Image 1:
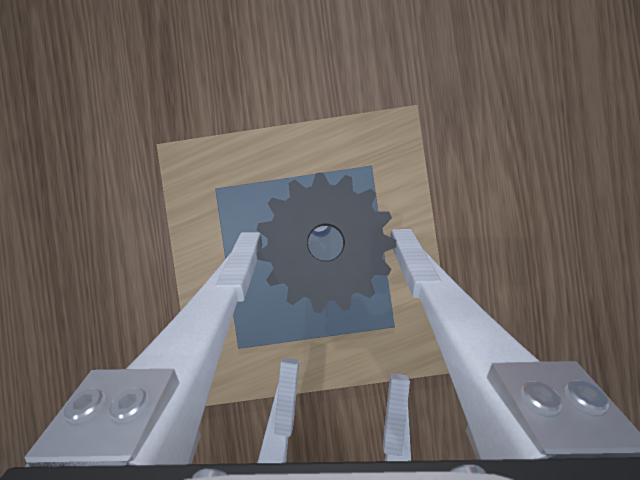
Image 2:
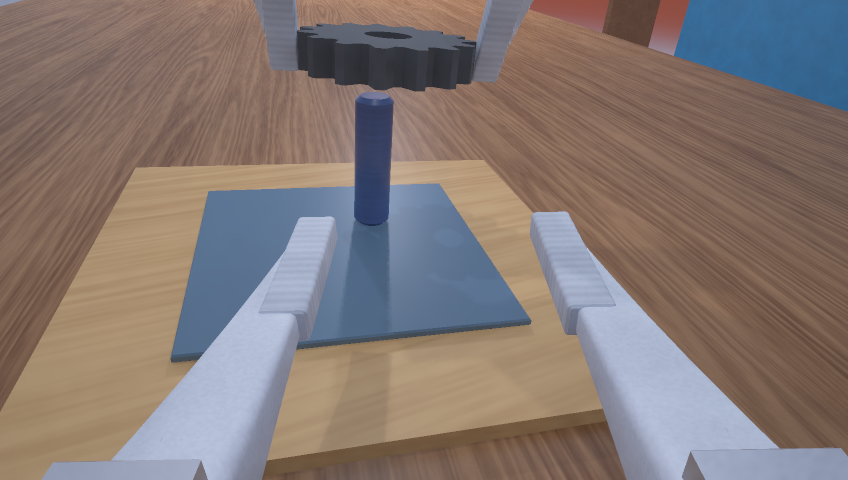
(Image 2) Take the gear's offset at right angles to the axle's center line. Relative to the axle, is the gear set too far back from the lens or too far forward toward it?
Too far forward toward the lens, 10.8 mm.
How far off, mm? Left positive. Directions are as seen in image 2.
-3.9 mm
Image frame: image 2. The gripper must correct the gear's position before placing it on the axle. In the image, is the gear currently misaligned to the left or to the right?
To the right
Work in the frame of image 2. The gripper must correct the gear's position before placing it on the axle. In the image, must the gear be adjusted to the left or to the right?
To the left
